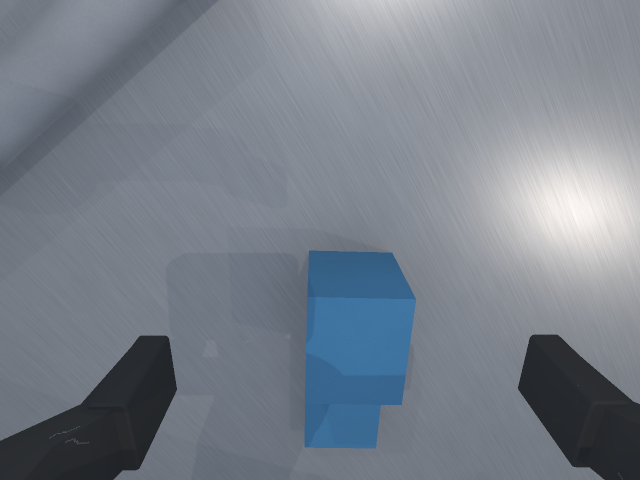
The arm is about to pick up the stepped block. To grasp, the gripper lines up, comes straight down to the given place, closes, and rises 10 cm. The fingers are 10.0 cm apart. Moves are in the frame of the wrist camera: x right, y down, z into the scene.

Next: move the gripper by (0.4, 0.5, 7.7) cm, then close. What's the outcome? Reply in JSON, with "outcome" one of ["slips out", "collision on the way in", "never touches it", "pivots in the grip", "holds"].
{"outcome": "holds"}
